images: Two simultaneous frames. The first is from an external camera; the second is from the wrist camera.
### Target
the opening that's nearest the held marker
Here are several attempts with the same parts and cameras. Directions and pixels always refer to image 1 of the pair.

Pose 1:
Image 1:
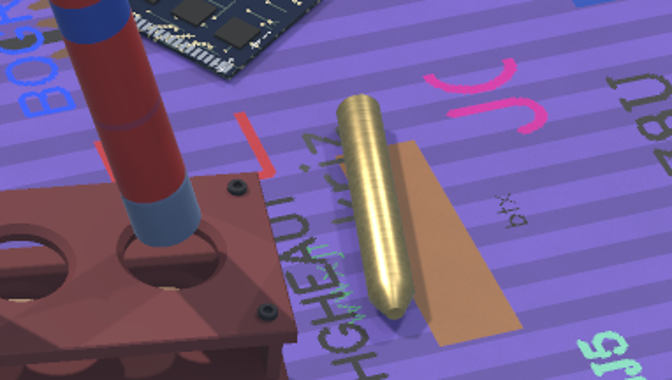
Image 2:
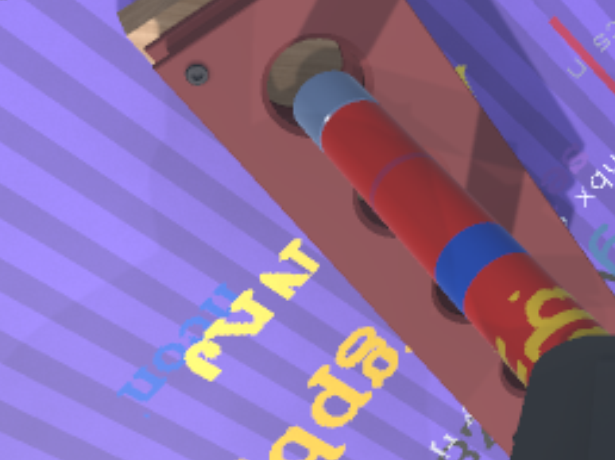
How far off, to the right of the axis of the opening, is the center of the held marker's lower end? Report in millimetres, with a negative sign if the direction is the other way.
-1.1
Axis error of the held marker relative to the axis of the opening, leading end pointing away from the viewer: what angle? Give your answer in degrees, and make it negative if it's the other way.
4
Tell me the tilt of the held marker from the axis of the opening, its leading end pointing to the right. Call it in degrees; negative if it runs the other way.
16
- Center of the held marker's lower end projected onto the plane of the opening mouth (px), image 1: (166, 247)

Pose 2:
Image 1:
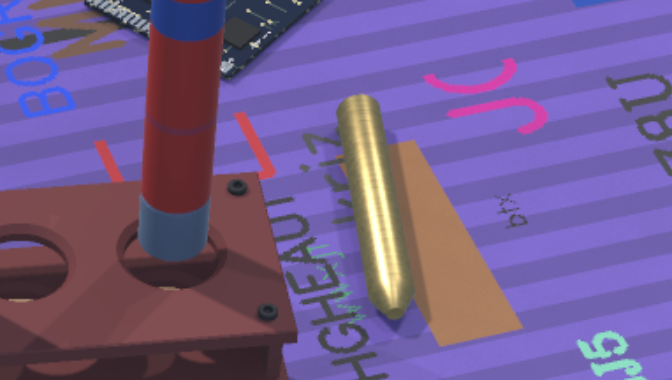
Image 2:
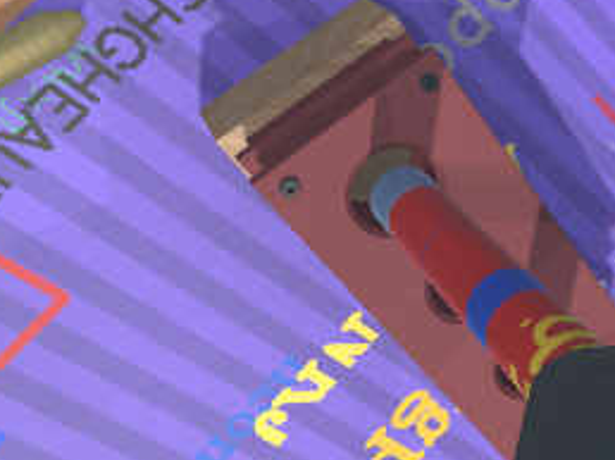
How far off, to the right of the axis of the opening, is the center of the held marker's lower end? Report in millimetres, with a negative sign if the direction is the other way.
0.0
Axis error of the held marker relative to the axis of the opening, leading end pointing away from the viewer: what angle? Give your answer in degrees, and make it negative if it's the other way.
0
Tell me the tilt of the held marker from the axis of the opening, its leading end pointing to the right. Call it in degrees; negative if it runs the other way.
0
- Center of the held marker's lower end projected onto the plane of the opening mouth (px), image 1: (171, 250)

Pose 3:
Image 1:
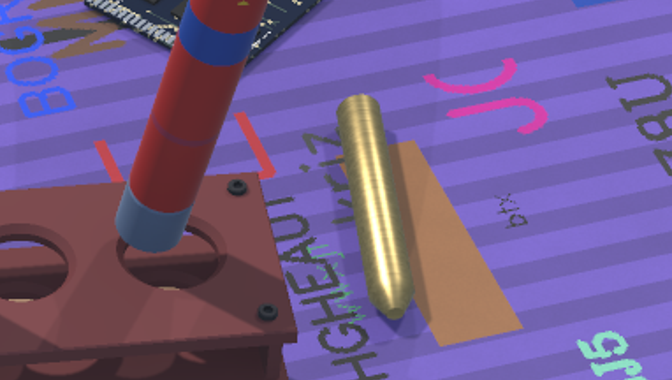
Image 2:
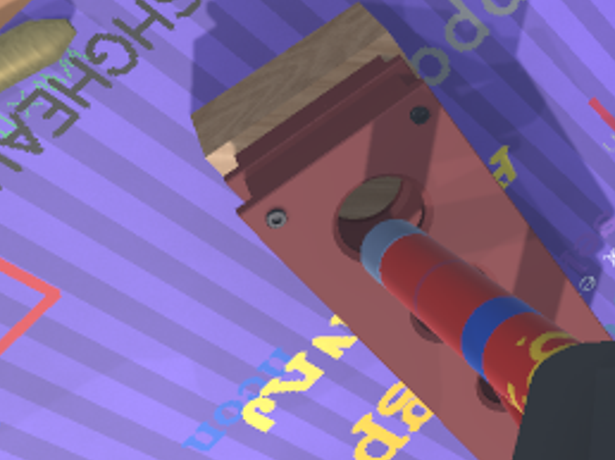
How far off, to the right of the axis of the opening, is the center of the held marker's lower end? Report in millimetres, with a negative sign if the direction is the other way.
-5.3
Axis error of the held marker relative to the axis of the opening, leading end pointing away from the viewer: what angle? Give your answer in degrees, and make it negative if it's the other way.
7
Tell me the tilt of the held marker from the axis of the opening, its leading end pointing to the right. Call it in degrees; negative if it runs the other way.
-10
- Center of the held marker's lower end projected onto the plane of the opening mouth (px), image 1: (147, 242)

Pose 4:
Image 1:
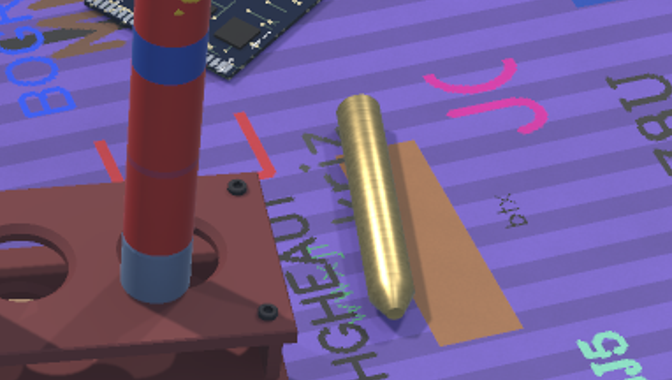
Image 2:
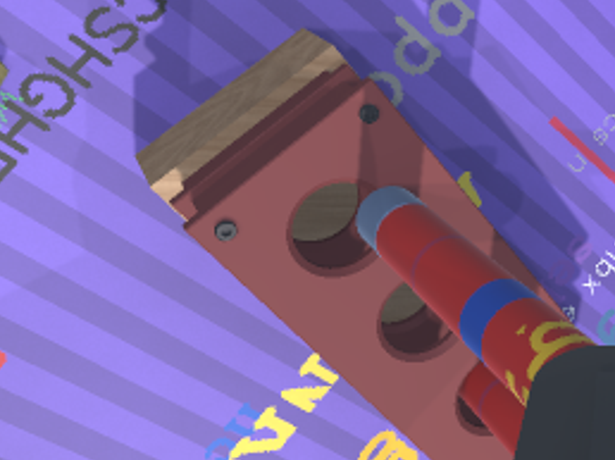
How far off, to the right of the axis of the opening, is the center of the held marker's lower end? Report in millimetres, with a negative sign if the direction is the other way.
-3.1
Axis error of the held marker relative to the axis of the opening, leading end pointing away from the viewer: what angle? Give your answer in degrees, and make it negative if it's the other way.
0
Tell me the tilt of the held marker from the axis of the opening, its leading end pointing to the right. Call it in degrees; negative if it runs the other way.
0
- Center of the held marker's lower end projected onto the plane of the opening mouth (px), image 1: (154, 282)

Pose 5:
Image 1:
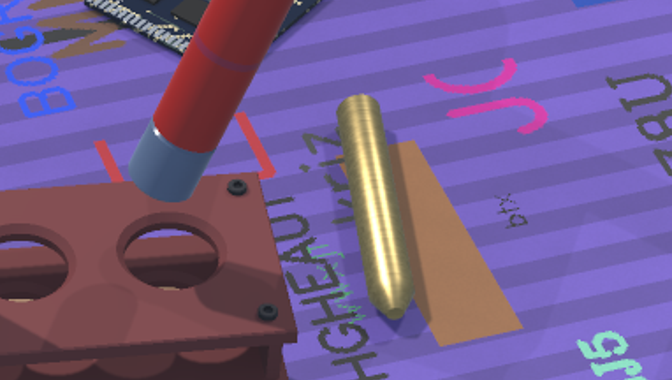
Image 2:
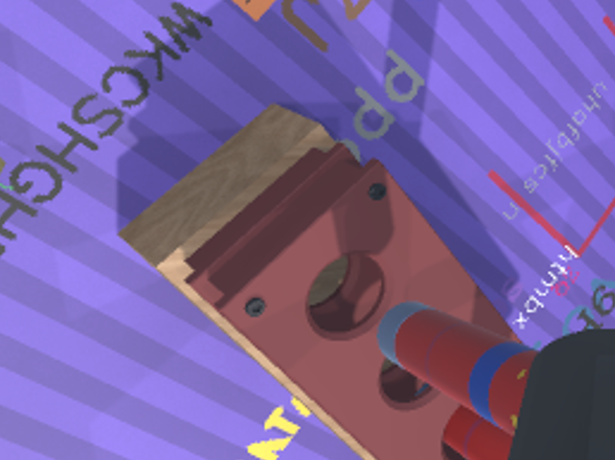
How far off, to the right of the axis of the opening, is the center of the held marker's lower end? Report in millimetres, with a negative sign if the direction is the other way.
-3.6
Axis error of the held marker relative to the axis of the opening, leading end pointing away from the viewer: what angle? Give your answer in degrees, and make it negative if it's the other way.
-6
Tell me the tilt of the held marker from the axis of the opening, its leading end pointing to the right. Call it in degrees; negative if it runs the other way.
-19
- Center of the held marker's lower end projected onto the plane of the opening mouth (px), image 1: (154, 254)
